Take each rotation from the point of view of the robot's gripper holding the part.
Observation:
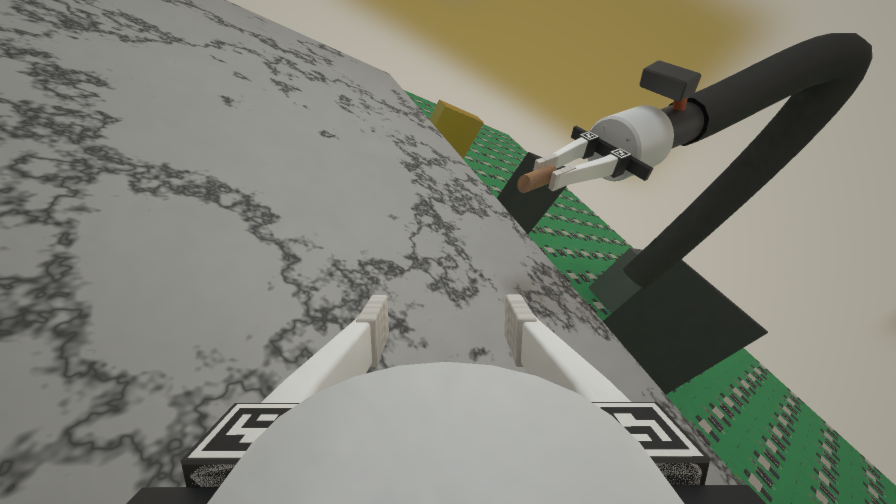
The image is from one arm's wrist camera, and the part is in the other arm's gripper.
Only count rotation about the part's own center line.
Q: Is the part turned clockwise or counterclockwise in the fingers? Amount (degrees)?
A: counterclockwise, 28 degrees
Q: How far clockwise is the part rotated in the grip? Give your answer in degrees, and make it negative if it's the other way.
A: -28
